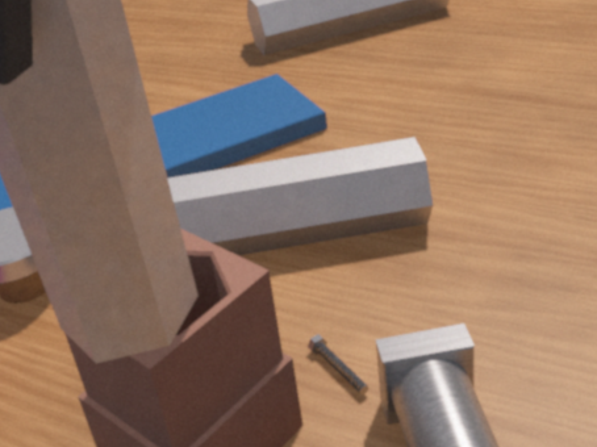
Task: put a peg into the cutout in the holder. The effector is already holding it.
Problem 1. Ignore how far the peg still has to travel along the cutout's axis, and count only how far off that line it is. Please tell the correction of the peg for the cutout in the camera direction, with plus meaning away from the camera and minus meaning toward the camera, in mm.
+12 mm
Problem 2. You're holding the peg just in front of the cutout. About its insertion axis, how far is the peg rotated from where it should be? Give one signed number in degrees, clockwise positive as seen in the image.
-22.3°
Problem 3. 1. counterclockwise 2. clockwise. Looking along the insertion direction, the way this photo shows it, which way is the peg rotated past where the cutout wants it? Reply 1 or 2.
1
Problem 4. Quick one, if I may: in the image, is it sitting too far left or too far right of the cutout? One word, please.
left
